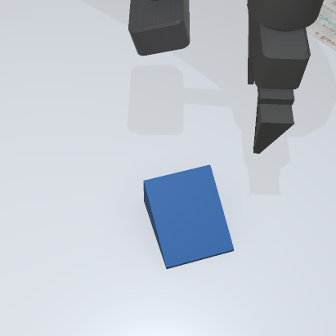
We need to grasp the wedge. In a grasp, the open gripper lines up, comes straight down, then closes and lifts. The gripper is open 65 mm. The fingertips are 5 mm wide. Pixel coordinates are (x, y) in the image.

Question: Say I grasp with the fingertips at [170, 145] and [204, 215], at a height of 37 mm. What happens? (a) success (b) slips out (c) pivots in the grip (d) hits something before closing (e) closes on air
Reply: e
